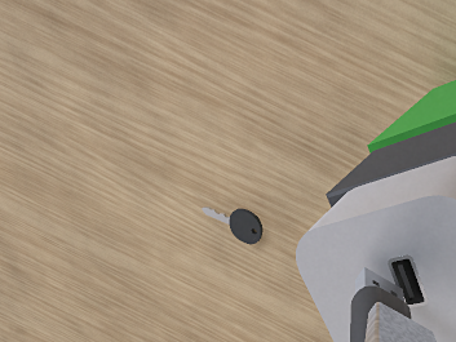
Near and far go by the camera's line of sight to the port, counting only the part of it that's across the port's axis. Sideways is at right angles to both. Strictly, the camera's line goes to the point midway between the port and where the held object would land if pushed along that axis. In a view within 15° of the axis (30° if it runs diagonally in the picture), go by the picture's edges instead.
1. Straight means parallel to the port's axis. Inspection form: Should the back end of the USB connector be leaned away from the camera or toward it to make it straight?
The back end should be leaned 12° away from the camera.

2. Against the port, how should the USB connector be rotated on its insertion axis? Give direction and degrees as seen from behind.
Clockwise 35°

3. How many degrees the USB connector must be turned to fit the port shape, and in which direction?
35° clockwise

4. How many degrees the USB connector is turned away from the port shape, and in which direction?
35° counterclockwise

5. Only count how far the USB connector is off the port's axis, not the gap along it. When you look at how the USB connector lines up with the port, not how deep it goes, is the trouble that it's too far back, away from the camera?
Yes

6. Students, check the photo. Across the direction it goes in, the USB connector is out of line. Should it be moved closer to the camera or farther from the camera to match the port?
Closer

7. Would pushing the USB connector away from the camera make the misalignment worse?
Yes

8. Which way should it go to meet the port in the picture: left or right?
Right

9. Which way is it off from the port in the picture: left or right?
Left

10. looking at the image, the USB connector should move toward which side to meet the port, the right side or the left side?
the right side

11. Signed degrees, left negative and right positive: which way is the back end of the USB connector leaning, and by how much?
+17°
